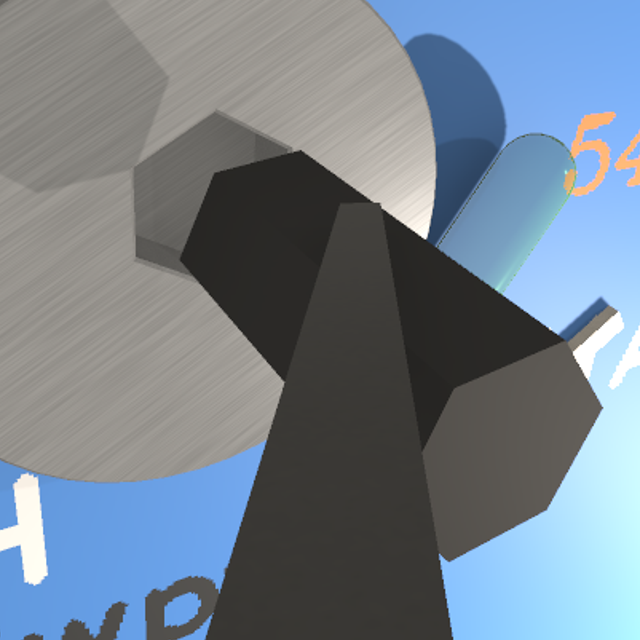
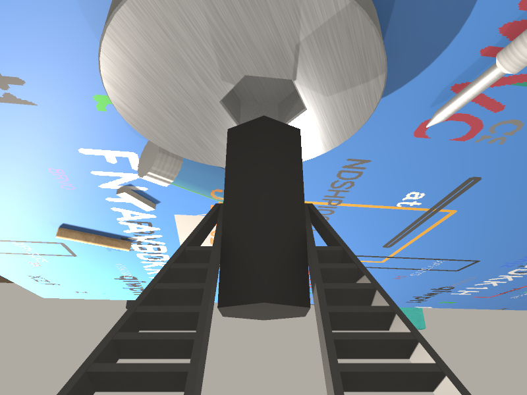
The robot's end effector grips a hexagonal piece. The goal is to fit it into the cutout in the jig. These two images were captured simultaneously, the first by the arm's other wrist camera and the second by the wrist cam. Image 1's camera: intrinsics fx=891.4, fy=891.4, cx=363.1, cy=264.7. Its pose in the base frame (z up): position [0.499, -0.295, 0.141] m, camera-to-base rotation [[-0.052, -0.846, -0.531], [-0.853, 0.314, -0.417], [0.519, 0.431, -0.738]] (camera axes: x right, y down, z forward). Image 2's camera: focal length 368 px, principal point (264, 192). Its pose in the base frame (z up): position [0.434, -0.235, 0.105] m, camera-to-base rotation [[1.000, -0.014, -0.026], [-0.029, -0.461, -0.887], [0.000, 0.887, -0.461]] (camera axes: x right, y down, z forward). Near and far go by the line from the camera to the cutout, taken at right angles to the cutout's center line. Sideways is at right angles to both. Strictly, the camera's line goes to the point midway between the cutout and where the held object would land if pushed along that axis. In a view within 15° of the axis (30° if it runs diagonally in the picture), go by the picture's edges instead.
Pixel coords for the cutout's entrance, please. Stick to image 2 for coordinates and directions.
(263, 105)
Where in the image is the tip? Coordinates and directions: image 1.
(265, 233)
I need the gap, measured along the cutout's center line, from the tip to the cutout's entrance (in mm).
14.2
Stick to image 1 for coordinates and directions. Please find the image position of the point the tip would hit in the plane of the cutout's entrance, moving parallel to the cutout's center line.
(228, 199)
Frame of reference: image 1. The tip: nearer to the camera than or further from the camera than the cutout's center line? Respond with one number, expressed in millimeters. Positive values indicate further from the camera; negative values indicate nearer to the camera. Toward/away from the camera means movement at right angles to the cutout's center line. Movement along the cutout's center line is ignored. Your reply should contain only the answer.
1.3
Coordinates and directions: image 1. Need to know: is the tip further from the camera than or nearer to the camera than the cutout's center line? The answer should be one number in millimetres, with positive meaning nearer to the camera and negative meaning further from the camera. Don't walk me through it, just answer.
-1.3
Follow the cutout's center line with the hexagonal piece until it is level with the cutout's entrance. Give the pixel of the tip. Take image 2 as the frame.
(264, 110)
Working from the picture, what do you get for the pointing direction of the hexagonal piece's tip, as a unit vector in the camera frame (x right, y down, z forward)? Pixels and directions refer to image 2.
[0.00, -0.89, 0.46]
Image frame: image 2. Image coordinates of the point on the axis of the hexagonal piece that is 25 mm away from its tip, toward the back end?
(264, 205)
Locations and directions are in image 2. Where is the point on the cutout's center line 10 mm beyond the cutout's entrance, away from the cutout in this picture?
(263, 127)
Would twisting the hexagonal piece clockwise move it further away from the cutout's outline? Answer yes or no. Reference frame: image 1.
Yes
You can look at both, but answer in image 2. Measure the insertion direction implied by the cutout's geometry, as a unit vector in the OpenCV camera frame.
[0.00, -0.89, 0.46]
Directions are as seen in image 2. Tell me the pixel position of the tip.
(264, 141)
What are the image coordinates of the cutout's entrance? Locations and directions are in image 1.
(215, 203)
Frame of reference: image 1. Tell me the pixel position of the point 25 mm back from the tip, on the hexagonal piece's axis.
(347, 309)
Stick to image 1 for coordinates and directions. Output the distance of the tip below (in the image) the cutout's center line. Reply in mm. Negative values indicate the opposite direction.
-2.0
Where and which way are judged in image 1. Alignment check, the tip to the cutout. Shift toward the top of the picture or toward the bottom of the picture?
down
